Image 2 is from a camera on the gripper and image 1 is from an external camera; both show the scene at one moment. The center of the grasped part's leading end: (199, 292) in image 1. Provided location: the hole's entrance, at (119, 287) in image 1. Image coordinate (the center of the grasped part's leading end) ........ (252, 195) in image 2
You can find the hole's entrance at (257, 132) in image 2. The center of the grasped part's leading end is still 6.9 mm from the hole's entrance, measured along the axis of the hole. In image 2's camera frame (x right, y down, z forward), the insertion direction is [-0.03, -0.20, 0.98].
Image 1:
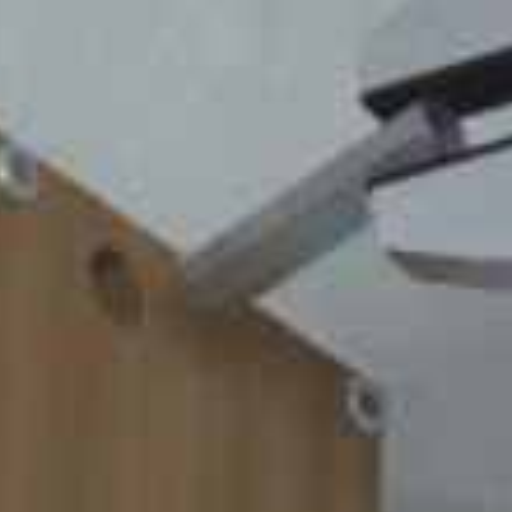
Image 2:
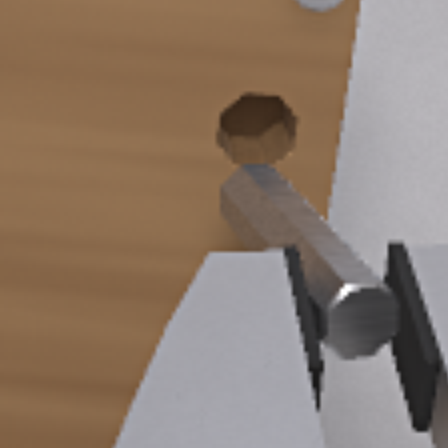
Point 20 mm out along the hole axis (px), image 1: (263, 225)
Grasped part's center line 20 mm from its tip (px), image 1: (339, 199)
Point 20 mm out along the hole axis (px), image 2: (279, 196)
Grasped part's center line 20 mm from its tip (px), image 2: (310, 262)
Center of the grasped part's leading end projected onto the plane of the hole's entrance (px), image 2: (246, 173)
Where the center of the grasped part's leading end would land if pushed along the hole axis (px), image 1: (150, 313)
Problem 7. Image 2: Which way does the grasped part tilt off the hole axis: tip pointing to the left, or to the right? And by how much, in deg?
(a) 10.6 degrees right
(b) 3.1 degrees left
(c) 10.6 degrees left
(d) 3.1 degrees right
c
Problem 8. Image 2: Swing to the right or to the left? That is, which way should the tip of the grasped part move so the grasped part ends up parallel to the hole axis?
Right
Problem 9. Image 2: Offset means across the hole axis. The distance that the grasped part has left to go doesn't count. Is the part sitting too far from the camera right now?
Yes
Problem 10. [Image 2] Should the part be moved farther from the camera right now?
No
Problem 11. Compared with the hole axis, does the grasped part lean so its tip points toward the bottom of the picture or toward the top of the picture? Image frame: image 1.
Down
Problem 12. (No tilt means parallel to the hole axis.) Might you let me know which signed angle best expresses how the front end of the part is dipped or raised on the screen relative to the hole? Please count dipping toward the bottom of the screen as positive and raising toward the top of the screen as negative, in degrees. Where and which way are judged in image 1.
+9.6°
